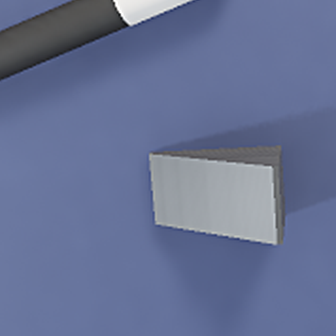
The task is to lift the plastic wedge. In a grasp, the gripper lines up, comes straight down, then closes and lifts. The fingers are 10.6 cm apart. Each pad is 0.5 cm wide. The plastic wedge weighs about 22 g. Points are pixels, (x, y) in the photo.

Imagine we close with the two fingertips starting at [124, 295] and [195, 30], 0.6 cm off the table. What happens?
It slips out as the fingers close.
